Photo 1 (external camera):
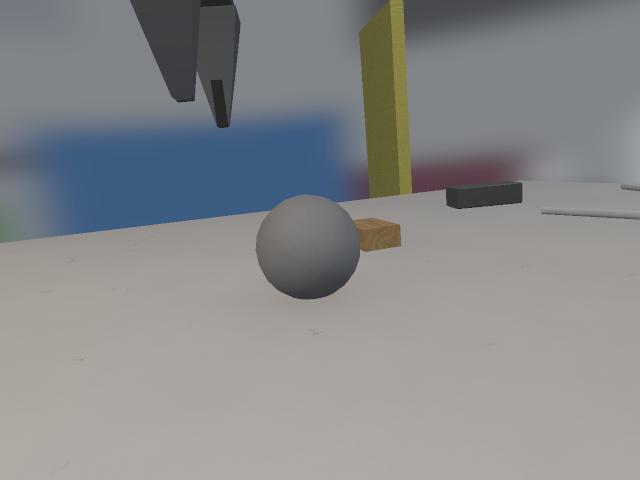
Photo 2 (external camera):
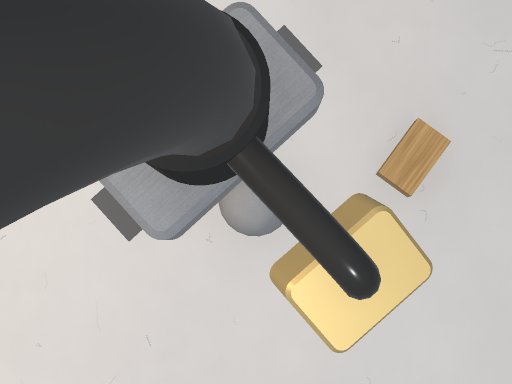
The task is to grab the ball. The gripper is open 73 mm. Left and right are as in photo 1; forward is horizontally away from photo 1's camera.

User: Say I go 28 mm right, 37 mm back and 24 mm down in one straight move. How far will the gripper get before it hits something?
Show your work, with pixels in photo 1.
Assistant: Path of the gripper's tip: (208, 117) to (276, 175)
Height above the table: 78 mm to 54 mm
Nothing is in the way.
Answer: All the way
